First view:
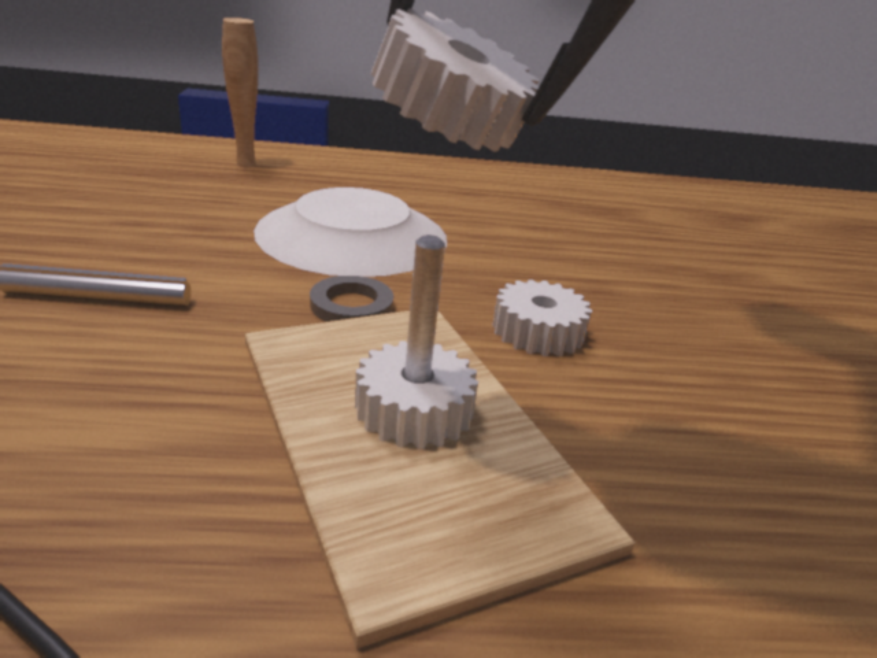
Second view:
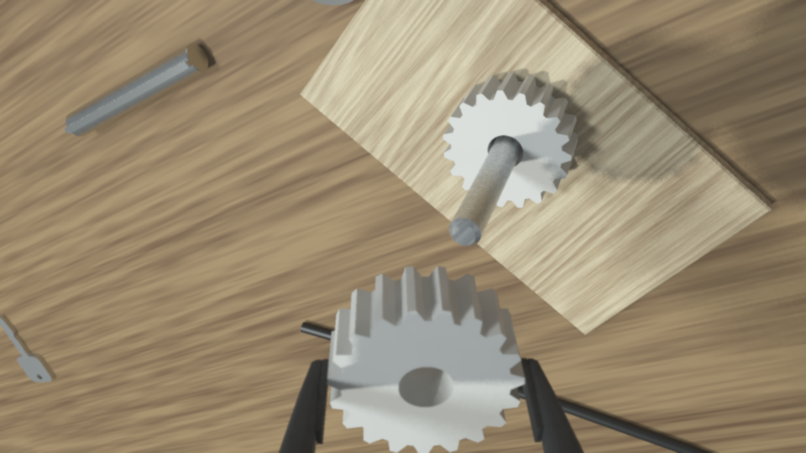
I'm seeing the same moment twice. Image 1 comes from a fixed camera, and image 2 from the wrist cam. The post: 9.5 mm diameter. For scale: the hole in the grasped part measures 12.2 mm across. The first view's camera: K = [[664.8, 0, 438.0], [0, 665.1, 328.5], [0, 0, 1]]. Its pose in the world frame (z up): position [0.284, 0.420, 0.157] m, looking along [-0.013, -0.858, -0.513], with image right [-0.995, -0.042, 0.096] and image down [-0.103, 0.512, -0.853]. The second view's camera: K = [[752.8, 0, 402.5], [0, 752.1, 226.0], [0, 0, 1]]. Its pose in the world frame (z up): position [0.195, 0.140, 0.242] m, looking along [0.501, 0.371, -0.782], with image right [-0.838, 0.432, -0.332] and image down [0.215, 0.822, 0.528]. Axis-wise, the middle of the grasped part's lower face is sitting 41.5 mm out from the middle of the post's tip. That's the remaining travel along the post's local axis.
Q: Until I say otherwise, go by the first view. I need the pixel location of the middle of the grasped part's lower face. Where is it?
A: (444, 105)
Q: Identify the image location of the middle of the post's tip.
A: (430, 239)
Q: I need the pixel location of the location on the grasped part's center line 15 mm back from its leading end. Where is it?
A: (468, 54)
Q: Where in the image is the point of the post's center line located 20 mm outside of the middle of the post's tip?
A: (436, 177)
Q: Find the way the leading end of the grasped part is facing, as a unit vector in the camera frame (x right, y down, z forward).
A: [-0.41, 0.70, 0.59]
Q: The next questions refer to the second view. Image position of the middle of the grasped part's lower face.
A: (422, 339)
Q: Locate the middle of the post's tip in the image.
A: (463, 234)
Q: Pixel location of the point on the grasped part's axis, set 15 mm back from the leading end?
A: (425, 385)
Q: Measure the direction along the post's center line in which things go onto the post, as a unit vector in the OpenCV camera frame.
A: [0.33, -0.53, 0.78]
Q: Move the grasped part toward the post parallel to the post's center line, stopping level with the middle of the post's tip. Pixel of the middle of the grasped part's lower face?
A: (469, 244)
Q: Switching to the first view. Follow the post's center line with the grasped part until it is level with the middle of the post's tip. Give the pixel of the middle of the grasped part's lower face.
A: (431, 243)
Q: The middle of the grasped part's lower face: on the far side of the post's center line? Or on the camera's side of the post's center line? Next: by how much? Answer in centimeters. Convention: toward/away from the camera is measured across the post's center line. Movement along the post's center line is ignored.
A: camera's side, 0.33 cm
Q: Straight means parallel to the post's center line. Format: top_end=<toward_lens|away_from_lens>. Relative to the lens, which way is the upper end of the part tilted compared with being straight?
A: top_end=toward_lens
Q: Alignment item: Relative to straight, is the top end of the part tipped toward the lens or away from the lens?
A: The top end is tipped 8° toward the lens.
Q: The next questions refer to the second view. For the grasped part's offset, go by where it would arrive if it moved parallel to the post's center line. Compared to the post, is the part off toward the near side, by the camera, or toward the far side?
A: Toward the far side, 2.1 mm.
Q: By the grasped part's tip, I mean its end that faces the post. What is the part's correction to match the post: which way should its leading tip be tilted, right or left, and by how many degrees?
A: Right, 19 degrees
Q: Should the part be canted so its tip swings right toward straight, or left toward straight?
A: Right
